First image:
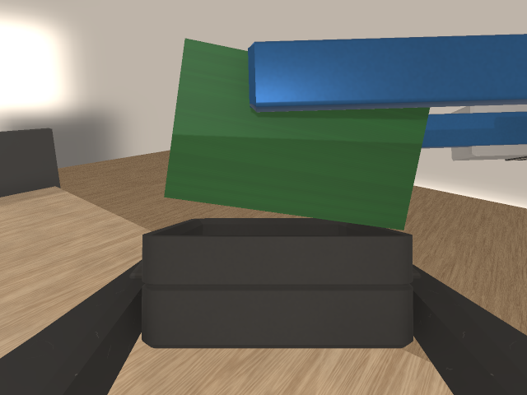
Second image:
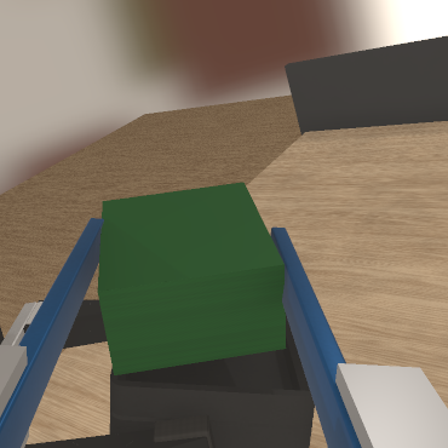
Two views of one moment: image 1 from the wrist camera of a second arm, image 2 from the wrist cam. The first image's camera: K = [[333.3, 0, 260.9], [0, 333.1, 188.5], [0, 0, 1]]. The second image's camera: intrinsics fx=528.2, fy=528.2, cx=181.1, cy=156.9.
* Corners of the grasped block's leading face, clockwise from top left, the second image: (115, 271), (247, 251), (286, 348), (114, 375)
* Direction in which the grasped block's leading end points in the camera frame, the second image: [0.09, 0.91, 0.41]
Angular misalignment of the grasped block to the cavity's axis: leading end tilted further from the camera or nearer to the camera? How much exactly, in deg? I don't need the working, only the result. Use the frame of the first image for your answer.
Further, 7°
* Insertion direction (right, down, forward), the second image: [-0.04, 0.96, 0.26]
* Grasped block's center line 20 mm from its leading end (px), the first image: (283, 124)
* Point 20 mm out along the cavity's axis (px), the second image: (214, 276)
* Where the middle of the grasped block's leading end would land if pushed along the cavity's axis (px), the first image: (271, 226)
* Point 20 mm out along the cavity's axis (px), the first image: (273, 158)
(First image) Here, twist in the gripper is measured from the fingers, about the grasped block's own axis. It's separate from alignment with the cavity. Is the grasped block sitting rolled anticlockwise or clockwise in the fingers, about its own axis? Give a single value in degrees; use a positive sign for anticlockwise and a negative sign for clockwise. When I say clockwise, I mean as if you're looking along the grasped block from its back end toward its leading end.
8
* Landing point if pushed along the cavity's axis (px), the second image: (188, 327)
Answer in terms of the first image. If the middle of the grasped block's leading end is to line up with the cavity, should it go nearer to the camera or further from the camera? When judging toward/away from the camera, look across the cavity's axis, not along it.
Further
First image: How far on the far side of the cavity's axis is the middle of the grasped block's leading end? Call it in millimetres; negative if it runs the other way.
-7
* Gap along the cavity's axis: 9 mm
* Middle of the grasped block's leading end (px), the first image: (271, 196)
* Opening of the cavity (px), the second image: (210, 330)
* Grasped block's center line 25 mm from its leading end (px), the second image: (183, 242)
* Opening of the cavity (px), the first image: (273, 224)
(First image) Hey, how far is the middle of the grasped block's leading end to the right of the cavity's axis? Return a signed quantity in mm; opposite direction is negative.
0
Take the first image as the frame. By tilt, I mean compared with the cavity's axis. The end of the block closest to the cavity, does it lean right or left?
It leans left.
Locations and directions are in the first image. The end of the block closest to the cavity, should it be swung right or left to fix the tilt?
It should be swung right.
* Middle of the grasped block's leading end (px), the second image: (190, 305)
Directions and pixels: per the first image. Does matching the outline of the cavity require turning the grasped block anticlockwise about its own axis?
No
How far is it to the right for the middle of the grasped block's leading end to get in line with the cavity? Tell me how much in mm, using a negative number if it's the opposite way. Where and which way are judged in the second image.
7
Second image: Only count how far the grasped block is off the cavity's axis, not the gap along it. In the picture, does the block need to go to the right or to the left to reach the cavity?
It needs to go to the right.
